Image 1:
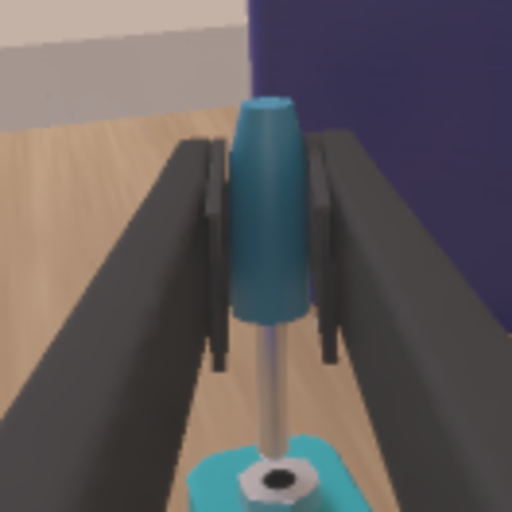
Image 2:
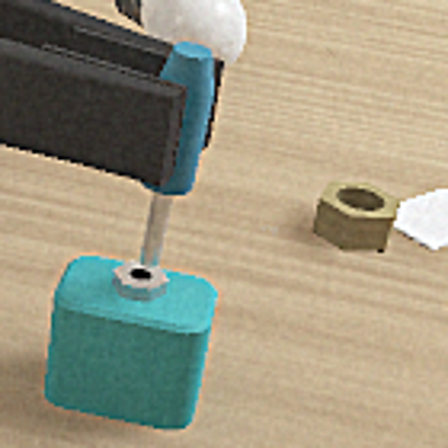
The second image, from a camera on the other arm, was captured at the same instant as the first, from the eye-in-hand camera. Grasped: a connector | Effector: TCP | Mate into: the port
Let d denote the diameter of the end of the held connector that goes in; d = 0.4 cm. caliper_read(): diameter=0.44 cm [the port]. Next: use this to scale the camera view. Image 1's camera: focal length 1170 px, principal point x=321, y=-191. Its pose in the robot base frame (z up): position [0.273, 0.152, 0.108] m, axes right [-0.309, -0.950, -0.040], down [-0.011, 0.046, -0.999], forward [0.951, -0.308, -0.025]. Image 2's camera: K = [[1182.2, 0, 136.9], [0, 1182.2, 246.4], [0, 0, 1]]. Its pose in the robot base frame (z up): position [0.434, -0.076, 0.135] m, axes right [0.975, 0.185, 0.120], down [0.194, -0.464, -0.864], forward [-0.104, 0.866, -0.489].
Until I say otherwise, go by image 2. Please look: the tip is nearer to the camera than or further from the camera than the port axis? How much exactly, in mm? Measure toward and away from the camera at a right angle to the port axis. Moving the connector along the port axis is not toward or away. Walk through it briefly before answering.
Image 2: tip at x=148, y=263, port at x=140, y=274
Image 1: tip at x=273, y=454, port at x=279, y=479
Let g be the gap along the axis, d the offset away from image 2's camera, and s the offset to the right in image 2
s ≈ 1.2 mm
In image 2 it looks 2.4 mm out along the axis: 0.86 g + 0.51 d = 2.4
In image 1 it looks -0.6 mm across the axis (right is positive): -0.94 d - 0.35 s = -0.6
Solving: g = 2.7 mm, d = 0.2 mm
Answer: further, 0.2 mm
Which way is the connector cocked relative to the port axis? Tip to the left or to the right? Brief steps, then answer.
Tip at x=148, y=263
30 mm back along its center line: x=178, y=122
If it were straight, that would be at x=170, y=118
The difference has a component of 8.6 px to the right
At about 5.67 px/mm, that's 8.6 / 5.67 = 1.5 mm
Its top leans asin(1.5 / 30) = 3° that way, so its tip points to the left
Answer: left
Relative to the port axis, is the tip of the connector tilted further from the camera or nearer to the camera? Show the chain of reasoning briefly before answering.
If it were straight, the connector would be seen about 60° from end-on
It's seen about 57° from end-on
Its top leans 60 - 57 = 3° nearer to the camera, so its tip points further from the camera
Answer: further
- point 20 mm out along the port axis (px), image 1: x=272, y=321
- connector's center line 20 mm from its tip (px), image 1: x=270, y=293
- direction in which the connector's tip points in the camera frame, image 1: [0.02, 1.00, -0.04]
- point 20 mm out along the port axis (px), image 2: x=154, y=181
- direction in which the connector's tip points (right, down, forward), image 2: [-0.17, 0.83, 0.53]
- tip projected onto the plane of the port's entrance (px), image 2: x=147, y=275
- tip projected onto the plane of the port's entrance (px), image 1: x=273, y=475
